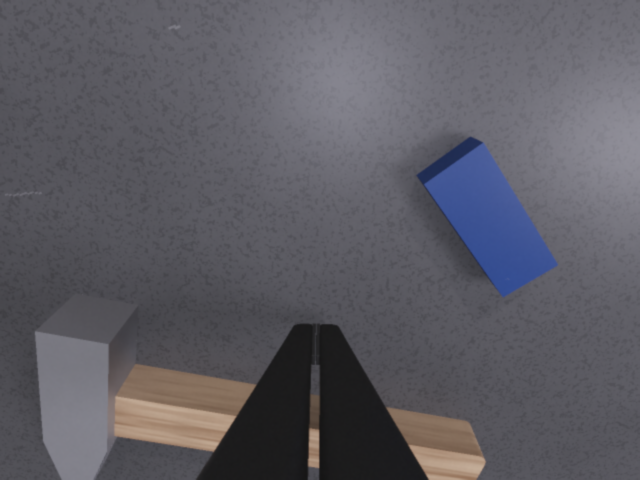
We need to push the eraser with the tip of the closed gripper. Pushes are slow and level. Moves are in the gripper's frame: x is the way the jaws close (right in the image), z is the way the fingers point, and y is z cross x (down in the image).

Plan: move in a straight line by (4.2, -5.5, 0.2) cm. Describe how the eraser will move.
It slides, and turns clockwise by about 25° (seen from above).

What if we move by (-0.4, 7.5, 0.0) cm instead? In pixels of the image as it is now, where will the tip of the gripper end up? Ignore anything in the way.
(305, 459)

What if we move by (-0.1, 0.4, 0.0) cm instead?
(313, 336)

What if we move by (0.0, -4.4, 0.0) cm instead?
(317, 220)

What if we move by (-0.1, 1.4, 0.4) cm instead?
(313, 349)
